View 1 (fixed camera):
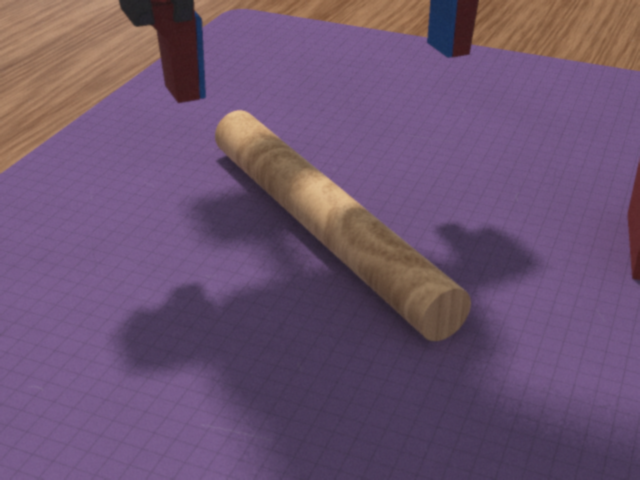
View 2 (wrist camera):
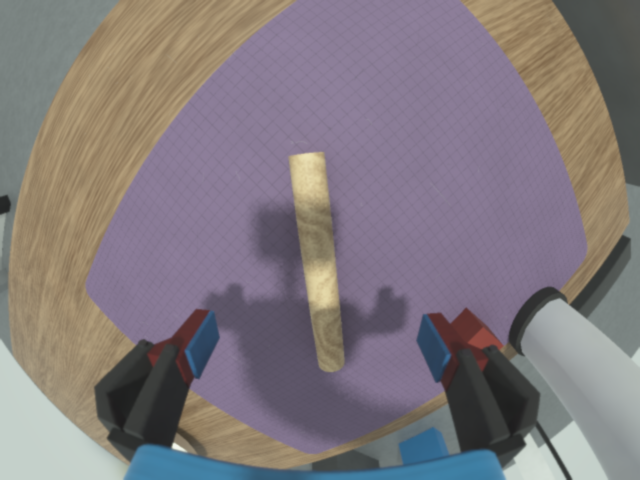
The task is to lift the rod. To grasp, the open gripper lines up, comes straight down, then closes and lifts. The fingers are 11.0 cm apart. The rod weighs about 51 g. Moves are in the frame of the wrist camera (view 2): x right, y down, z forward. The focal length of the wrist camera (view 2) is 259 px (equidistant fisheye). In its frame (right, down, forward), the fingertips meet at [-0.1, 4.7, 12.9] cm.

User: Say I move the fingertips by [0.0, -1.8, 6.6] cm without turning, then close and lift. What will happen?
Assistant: It's held firmly, and lifts cleanly.

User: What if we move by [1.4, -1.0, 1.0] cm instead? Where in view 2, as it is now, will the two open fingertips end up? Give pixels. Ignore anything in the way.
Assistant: [245, 304] and [435, 304]

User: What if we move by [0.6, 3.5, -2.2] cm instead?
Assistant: [220, 400] and [435, 400]
